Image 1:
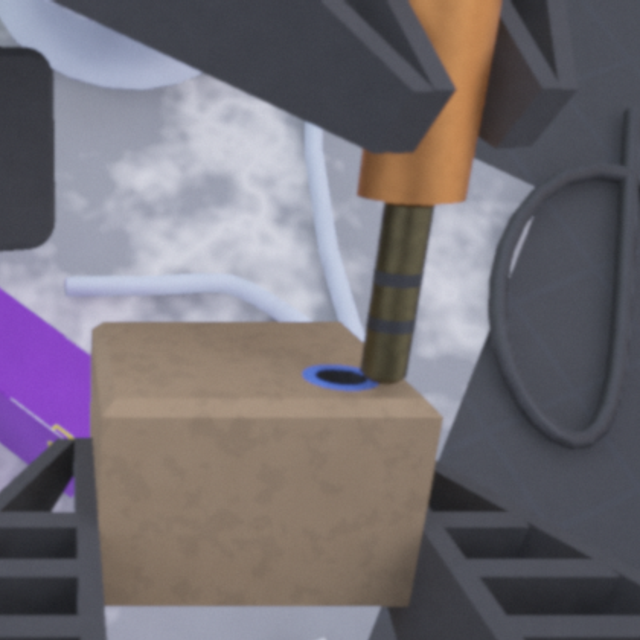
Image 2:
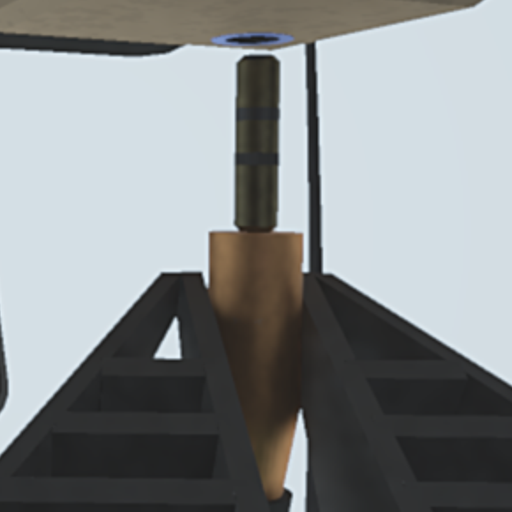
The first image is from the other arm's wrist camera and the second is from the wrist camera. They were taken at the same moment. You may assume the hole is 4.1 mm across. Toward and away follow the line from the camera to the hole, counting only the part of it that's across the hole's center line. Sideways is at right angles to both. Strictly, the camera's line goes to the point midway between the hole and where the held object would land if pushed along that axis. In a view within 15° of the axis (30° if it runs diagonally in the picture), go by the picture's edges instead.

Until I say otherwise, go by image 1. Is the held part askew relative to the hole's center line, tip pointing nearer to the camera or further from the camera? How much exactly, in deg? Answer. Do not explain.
0°

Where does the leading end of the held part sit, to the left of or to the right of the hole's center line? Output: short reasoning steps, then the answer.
Tip at [382, 379], hole at [340, 377]
Gap along the axis ≈ 0.8 mm
Pushed straight in, it lands at [380, 388]
Its miss has a component of 41.0 px to the right
Scale that way ≈ 13.18 px/mm
Offset = 41.0 / 13.18 = 3.1 mm
Final answer: Right

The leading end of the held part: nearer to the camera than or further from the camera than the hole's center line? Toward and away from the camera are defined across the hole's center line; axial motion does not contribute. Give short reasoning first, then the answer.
Image 1: tip at [382, 379], hole at [340, 377]
Image 2: tip at [258, 55], hole at [252, 39]
Let g be the gap along the axis, d the offset away from image 1's camera, and s the offset to the right in image 1
s ≈ 3.1 mm
In image 1 it looks 0.2 mm out along the axis: 0.95 g + 0.32 d - 0.01 s = 0.2
In image 2 it looks 0.5 mm across the axis (right is positive): 0.82 d + 0.57 s = 0.5
Solving: g = 0.8 mm, d = -1.5 mm
Final answer: Nearer
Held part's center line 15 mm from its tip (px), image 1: [412, 182]
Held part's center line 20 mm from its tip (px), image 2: [254, 306]
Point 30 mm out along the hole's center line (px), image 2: [246, 430]
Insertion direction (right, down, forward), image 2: [0.01, -1.00, -0.04]
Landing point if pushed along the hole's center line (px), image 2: [258, 45]

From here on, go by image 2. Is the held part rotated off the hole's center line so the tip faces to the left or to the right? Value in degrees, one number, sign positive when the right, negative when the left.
0

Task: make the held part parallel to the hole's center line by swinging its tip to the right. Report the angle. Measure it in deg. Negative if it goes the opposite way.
0
